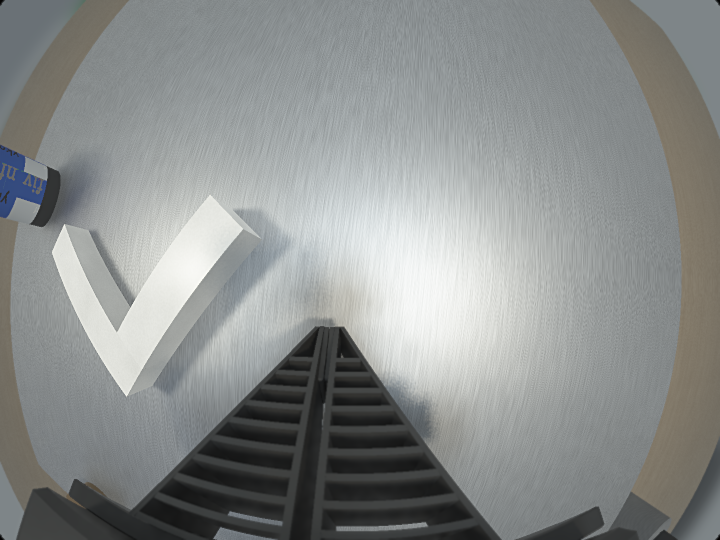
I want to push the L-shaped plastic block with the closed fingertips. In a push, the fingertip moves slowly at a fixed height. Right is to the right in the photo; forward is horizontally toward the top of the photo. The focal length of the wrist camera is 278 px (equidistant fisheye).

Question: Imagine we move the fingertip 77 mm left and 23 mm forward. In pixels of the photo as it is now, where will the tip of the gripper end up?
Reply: (157, 275)

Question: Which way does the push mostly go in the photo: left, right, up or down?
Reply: left

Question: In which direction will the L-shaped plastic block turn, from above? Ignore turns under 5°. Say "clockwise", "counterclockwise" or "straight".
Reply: counterclockwise
